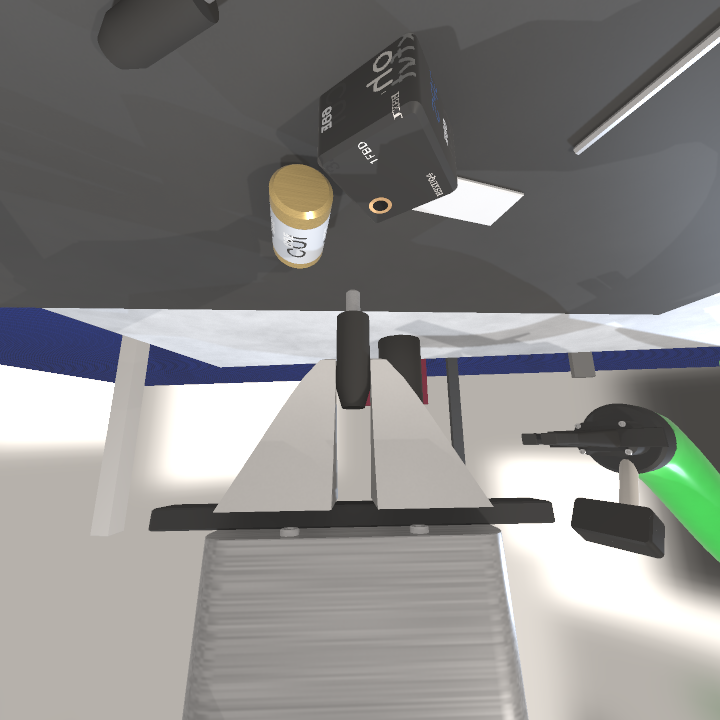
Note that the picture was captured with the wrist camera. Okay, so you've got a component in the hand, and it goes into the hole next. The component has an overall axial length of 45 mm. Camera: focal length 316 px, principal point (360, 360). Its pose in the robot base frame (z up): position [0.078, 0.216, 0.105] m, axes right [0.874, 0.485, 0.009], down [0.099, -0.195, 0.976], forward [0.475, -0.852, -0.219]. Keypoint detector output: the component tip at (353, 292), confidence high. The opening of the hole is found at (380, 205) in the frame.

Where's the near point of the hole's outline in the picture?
(380, 200)
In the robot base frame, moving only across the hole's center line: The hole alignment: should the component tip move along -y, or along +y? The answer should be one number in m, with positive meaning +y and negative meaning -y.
0.0102
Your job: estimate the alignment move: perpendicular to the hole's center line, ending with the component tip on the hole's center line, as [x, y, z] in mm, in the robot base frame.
[7.0, 10.2, 0.0]
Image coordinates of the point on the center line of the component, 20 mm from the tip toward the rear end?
(353, 340)
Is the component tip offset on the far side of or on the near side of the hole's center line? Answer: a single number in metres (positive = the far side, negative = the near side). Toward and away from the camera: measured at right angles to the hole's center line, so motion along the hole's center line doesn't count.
0.0052
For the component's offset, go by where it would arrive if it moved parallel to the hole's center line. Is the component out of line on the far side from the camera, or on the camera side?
On the far side from the camera, 5.2 mm.
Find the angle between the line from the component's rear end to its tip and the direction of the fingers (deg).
1
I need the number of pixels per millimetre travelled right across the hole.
2.5
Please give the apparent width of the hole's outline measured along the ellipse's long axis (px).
15
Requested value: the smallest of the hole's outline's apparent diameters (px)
11
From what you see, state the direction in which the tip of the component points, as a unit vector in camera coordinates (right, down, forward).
[-0.01, -0.95, 0.31]
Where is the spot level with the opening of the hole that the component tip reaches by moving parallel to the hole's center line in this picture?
(352, 215)
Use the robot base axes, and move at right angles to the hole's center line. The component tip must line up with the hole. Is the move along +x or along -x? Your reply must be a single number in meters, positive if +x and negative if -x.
0.0070
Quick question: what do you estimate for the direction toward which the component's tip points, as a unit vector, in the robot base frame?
[0.04, -0.08, -1.00]
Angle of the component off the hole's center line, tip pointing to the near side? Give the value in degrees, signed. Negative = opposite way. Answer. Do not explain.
-5
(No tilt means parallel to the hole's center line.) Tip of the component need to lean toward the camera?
Yes
